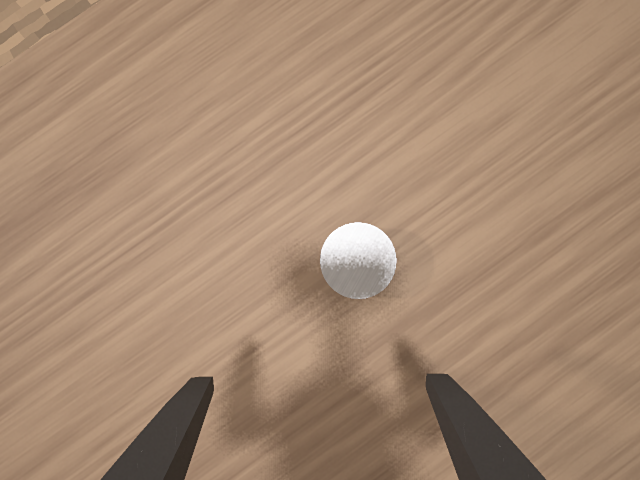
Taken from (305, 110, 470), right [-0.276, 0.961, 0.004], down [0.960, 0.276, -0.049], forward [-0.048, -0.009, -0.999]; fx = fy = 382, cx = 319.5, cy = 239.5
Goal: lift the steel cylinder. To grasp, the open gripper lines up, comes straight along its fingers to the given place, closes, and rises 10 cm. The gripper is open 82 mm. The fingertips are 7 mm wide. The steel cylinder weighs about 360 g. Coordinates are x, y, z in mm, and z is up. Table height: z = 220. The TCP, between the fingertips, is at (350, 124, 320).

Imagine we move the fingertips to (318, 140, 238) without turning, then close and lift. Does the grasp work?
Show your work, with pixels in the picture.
Open fingertips: (292, 294) and (428, 293)
Their height above the table: 18 mm
Way in: clear.
The fingers overlap it by 13 mm from their tips.
They only catch its edge, so the first finger pushes it aside.
Answer: No

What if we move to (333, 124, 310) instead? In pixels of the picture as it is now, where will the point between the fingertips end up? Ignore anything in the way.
(331, 333)

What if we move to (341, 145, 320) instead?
(380, 373)

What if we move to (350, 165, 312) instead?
(417, 403)

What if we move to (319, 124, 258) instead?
(334, 290)

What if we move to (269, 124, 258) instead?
(359, 202)

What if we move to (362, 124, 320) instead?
(311, 411)

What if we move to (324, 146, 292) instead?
(382, 320)

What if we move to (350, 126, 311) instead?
(325, 376)
